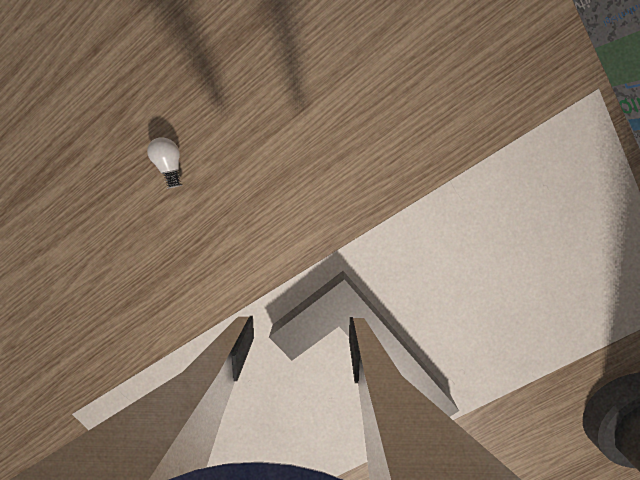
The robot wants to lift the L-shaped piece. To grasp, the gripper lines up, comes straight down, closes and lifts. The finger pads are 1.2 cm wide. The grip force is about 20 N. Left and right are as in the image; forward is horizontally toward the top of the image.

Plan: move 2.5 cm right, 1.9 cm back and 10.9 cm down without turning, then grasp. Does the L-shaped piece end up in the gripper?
No.
